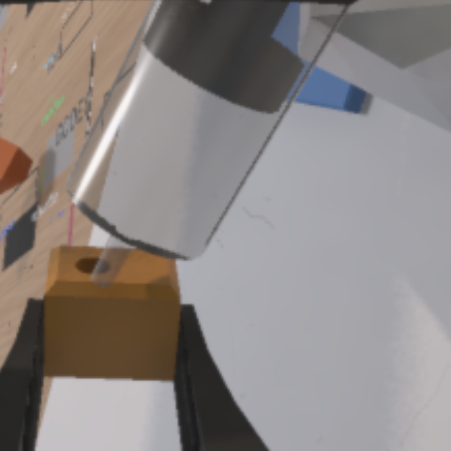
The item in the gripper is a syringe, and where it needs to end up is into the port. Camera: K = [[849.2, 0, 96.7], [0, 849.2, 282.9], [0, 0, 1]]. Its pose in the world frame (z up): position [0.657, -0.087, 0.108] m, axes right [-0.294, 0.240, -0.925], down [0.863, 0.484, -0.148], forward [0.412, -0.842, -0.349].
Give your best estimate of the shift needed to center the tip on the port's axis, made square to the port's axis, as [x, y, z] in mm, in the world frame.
[-0.2, -7.0, -0.6]
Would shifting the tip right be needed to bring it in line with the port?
No
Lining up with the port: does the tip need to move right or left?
Left
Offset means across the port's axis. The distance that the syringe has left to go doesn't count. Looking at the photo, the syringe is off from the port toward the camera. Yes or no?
Yes
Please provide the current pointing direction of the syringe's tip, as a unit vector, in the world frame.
[0.99, -0.11, 0.11]
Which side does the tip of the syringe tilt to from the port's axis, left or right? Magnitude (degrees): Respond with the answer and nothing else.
Left, 22.6 degrees
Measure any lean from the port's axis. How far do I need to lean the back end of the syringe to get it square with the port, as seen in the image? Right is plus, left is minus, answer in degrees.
-22.6°
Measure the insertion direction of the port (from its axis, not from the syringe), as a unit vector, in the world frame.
[0.96, 0.00, -0.27]
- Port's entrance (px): [93, 265]
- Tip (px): [100, 281]
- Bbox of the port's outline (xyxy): [74, 257, 110, 274]
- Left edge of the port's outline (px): [74, 264]
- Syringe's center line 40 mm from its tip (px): [240, 20]
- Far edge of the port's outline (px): [93, 257]
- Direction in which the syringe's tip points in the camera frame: [-0.42, 0.78, 0.46]
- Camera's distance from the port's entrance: 12.7 cm
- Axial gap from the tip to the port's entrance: 1.2 mm
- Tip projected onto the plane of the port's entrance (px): [100, 288]
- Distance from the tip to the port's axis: 7.0 mm
